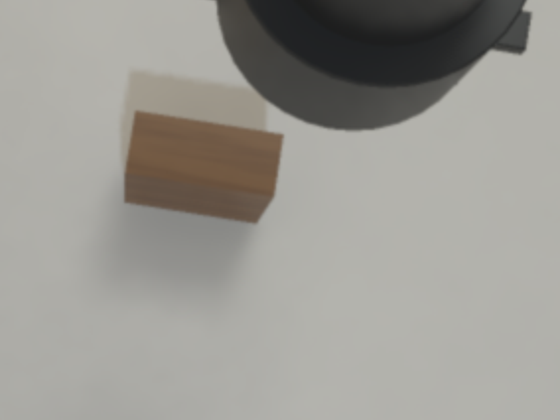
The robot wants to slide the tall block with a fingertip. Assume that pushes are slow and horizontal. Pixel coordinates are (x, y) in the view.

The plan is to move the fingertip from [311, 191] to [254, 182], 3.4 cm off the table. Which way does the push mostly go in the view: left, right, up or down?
left

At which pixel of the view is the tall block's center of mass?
[199, 170]

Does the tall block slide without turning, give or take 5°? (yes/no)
yes
